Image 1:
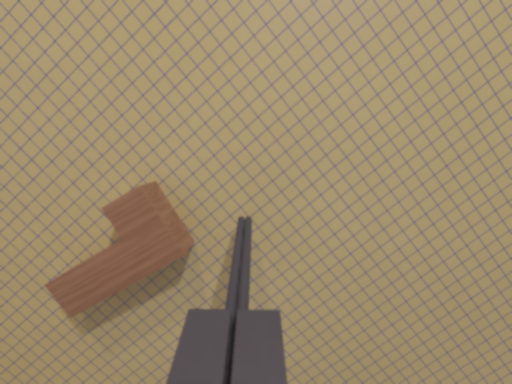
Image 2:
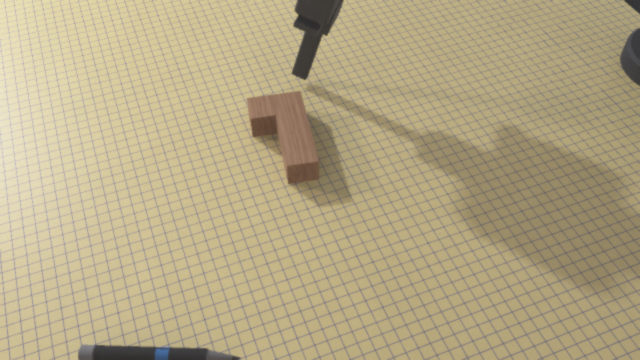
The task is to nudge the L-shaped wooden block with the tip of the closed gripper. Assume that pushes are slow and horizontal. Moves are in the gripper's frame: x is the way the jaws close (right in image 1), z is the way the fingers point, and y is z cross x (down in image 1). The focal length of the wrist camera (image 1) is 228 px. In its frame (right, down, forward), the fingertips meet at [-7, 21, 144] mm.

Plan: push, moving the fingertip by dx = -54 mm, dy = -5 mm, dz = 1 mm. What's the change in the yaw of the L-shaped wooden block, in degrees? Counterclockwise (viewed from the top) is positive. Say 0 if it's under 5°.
9

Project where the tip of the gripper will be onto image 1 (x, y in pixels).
[159, 216]

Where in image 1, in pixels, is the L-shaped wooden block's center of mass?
[127, 251]

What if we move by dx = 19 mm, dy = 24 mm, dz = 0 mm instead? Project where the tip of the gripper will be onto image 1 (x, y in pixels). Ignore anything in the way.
[273, 255]

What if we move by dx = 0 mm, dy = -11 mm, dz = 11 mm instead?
[245, 201]

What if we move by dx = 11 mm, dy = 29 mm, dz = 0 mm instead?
[261, 261]
